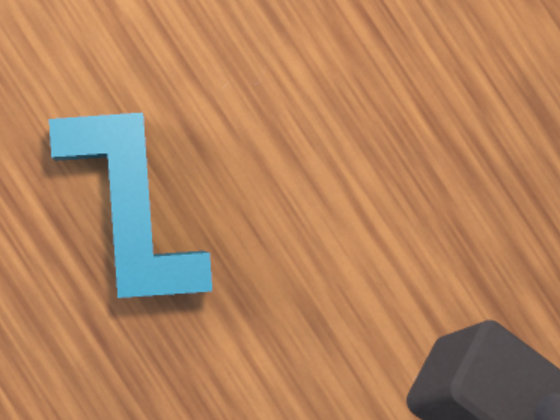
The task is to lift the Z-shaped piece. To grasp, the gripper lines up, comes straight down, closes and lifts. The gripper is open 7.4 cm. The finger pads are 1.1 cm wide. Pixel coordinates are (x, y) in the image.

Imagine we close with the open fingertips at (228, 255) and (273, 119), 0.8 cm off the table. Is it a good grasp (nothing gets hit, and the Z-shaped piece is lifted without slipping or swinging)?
No.
